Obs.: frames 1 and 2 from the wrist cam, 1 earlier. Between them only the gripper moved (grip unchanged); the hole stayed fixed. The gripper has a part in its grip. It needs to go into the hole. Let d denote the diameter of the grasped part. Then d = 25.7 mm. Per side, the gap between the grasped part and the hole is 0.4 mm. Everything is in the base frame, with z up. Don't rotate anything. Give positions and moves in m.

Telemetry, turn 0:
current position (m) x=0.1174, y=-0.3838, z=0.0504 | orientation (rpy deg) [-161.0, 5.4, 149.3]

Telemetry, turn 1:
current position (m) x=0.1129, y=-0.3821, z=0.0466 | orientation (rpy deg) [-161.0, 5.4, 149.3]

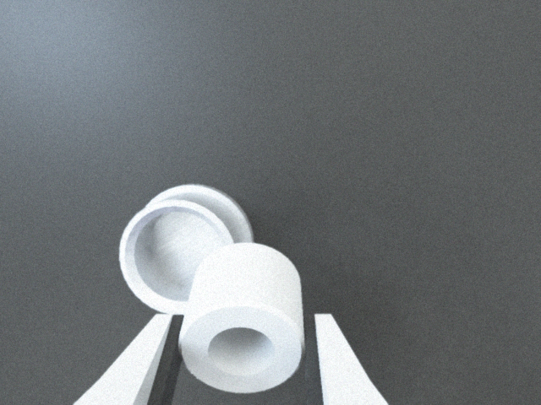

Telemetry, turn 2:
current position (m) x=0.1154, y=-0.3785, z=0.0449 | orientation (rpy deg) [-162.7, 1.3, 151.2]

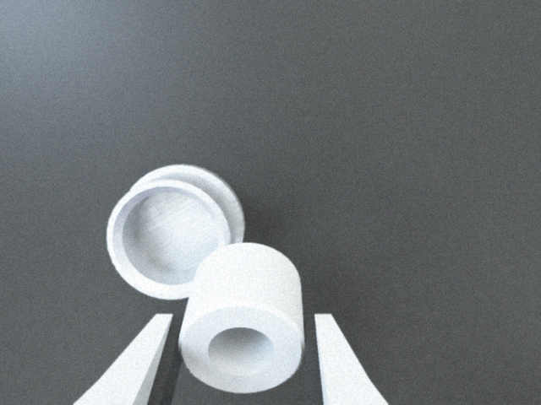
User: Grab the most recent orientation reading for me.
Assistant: [-162.7, 1.3, 151.2]

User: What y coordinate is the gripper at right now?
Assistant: -0.3785

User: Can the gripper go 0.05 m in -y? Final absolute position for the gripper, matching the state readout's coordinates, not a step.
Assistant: x=0.1154, y=-0.4285, z=0.0449

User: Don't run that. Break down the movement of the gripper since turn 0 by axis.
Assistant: x=-0.0020, y=0.0053, z=-0.0055
